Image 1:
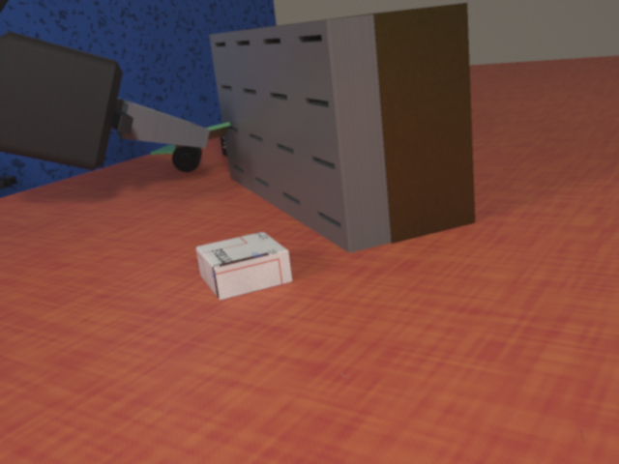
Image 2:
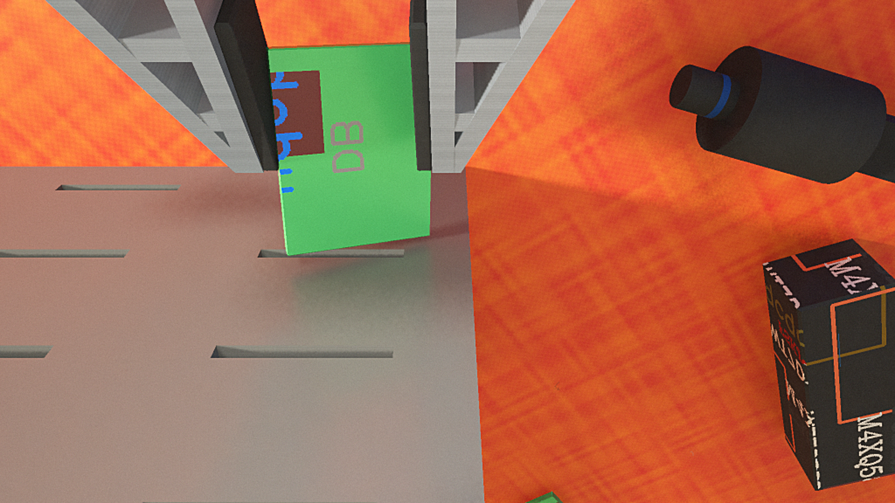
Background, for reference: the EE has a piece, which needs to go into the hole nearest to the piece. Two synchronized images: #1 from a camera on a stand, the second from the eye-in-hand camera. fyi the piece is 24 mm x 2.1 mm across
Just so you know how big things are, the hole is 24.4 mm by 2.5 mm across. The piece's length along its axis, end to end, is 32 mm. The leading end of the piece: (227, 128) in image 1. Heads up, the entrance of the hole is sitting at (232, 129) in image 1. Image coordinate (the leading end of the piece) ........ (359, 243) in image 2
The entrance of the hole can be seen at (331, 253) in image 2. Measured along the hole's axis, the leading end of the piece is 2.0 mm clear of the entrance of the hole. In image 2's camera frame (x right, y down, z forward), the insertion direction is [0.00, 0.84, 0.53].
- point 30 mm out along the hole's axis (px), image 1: (183, 137)
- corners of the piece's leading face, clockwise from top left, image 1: (229, 121), (230, 125), (225, 135), (224, 132)
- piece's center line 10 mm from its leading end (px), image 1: (211, 132)
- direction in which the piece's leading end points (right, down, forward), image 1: [0.92, -0.28, 0.27]
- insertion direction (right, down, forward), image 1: [0.92, -0.21, 0.33]
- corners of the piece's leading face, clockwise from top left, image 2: (285, 250), (425, 231), (429, 236), (288, 256)
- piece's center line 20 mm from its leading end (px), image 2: (355, 126)
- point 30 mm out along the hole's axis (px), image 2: (311, 77)
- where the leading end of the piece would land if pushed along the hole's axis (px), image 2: (360, 253)
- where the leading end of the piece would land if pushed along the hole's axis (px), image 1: (230, 128)

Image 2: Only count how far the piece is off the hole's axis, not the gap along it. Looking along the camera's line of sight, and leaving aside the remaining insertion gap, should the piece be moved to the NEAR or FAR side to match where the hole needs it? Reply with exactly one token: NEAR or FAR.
FAR

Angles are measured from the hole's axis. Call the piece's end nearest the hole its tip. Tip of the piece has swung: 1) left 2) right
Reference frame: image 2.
1

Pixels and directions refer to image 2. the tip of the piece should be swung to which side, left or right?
right

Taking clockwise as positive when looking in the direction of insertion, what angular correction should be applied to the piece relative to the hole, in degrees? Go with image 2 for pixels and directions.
21°

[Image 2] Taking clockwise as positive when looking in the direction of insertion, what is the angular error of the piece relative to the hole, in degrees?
-21°

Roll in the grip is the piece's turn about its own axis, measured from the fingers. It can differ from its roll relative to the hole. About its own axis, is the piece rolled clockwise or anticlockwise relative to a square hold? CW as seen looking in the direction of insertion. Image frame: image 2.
anticlockwise

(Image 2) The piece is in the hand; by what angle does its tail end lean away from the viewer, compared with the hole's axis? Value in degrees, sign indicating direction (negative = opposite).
5

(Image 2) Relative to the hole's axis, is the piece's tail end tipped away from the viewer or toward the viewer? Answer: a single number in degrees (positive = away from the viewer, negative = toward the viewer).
5

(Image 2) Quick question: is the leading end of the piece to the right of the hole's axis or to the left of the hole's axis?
right

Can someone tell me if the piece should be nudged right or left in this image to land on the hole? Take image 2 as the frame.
It should be nudged left.

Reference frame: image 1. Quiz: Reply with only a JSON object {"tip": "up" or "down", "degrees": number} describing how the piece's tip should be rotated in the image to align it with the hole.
{"tip": "down", "degrees": 5}

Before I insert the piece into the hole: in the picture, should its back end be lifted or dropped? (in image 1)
Lifted

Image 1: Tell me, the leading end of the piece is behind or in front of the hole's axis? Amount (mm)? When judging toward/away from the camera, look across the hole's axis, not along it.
behind, 4.9 mm
